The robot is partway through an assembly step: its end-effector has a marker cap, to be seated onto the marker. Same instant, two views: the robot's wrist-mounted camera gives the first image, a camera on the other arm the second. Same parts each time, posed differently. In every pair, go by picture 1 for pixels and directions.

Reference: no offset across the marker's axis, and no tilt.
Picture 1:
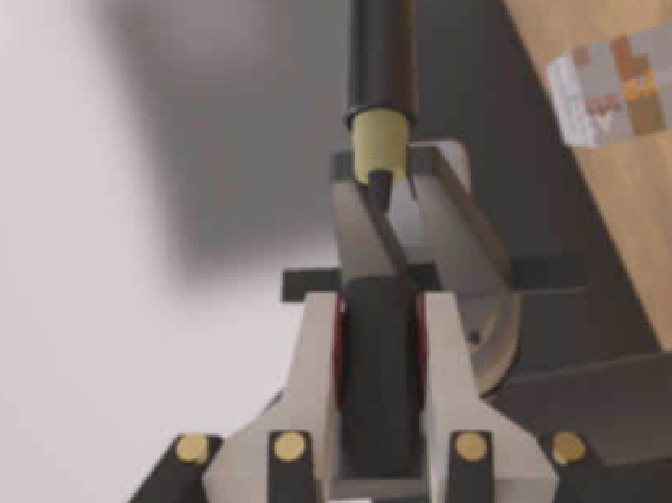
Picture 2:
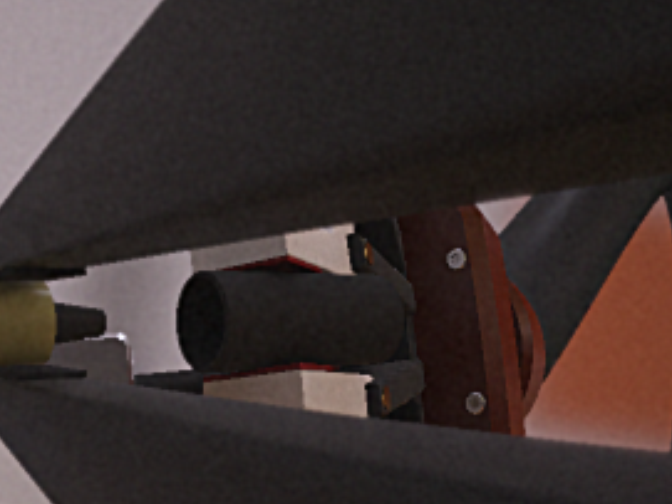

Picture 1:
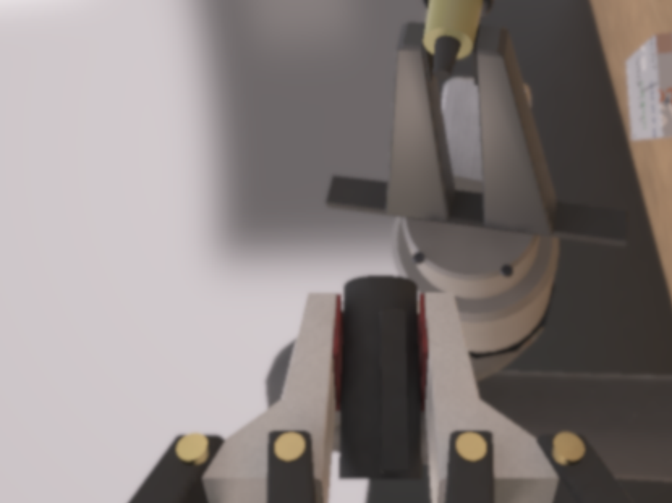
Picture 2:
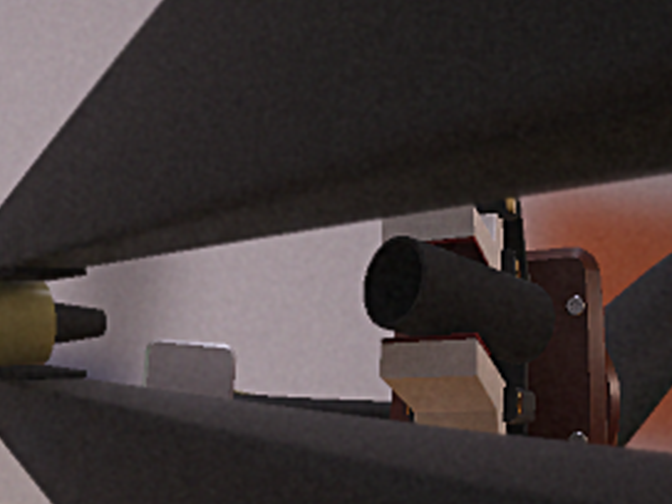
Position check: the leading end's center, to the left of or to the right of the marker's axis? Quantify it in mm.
left, 4.0 mm
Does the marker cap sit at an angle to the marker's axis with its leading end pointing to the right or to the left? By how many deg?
left, 12 degrees
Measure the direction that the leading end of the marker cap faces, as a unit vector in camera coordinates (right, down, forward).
[0.00, -0.88, 0.47]

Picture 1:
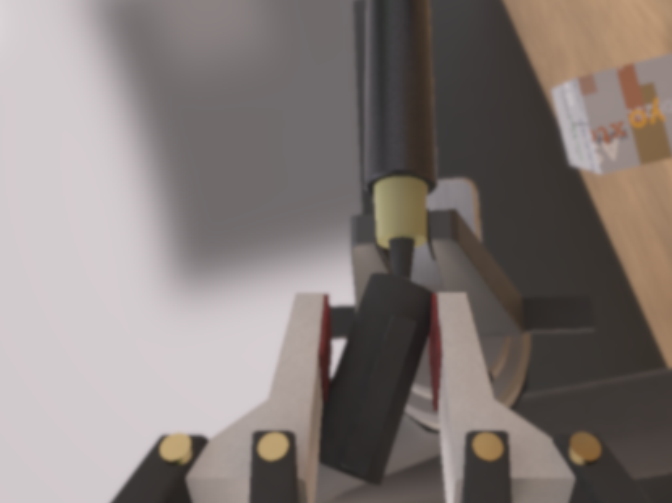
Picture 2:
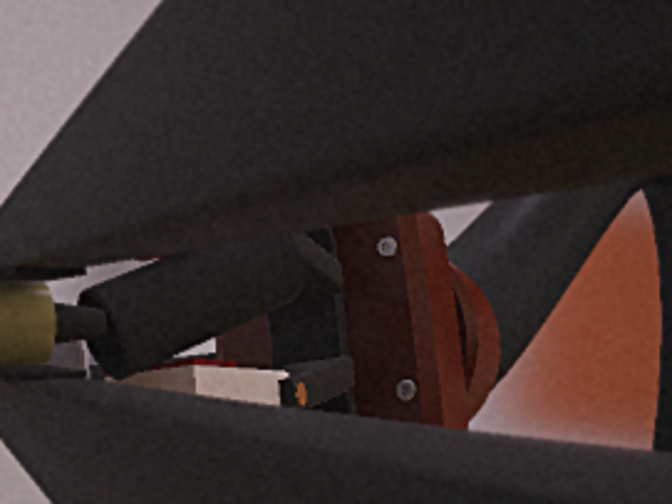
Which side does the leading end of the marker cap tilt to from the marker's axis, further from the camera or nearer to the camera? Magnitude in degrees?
nearer, 3 degrees
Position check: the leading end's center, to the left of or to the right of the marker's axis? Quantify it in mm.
right, 0.6 mm
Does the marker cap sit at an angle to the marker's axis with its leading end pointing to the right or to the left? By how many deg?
right, 20 degrees
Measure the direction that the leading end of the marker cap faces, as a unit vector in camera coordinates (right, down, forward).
[0.34, -0.86, 0.38]
